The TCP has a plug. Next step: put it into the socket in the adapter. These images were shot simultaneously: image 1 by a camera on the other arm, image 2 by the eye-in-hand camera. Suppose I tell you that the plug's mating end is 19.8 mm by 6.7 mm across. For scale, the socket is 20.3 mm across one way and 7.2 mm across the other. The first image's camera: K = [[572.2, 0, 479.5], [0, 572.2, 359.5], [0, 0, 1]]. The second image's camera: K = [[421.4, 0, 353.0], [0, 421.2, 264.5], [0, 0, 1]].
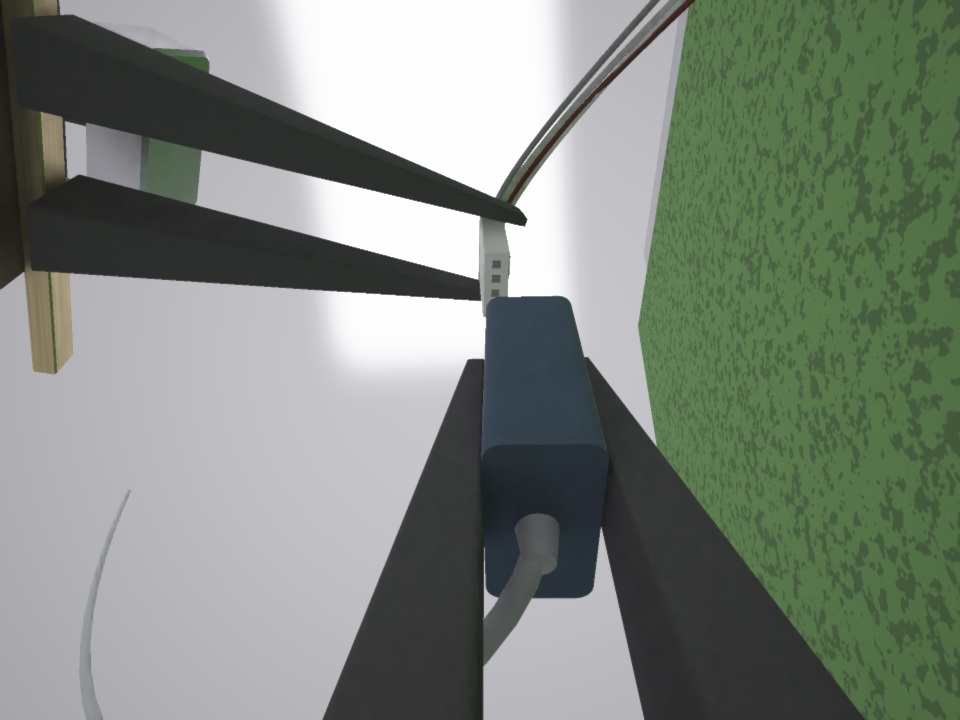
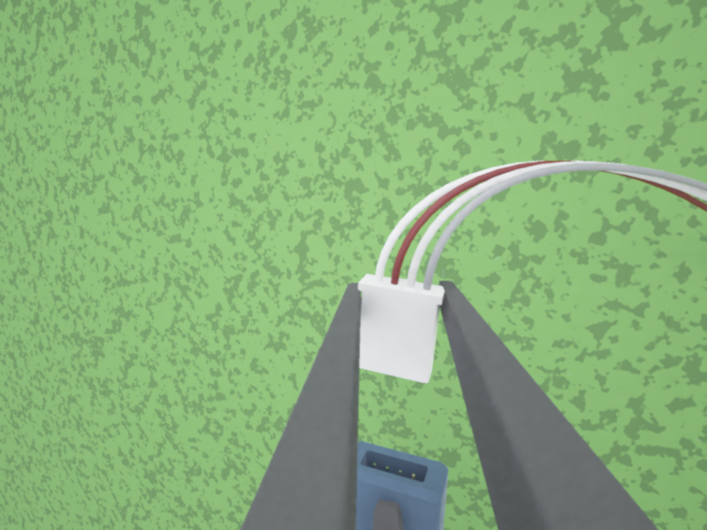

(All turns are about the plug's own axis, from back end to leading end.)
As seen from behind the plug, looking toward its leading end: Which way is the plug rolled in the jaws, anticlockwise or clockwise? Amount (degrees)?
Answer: Clockwise, 16.5°
